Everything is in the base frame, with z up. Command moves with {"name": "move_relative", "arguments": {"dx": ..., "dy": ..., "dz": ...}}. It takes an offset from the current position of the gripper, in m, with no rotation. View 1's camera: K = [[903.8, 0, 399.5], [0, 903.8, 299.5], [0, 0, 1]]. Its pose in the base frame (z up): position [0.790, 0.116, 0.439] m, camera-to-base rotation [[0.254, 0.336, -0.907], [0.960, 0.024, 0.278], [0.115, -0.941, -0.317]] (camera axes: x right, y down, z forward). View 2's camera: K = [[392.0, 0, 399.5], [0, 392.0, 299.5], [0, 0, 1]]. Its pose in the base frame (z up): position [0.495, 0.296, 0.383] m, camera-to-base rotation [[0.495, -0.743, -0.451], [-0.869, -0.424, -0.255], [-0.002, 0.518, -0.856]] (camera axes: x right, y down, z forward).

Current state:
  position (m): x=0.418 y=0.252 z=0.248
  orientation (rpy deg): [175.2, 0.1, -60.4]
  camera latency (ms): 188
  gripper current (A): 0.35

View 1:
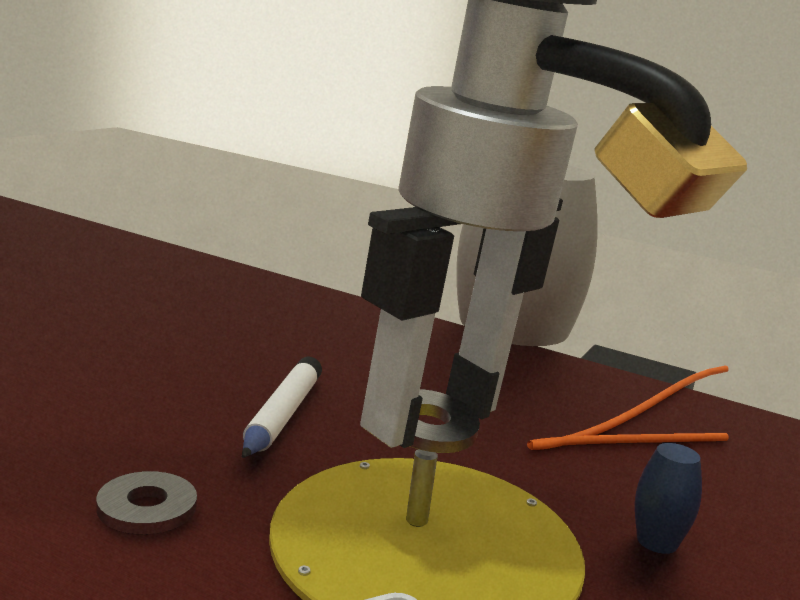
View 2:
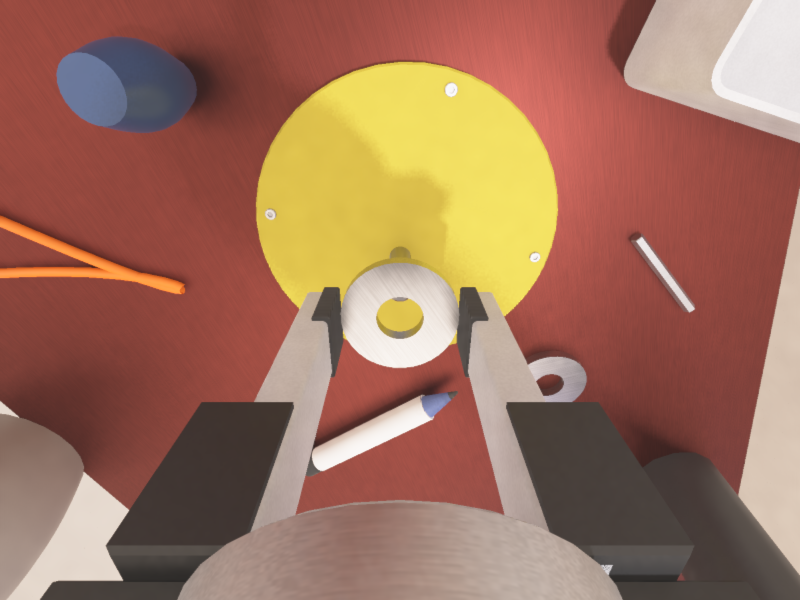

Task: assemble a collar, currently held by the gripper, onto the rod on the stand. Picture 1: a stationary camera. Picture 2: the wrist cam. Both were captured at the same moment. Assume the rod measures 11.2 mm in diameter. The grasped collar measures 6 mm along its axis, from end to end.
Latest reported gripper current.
0.35 A
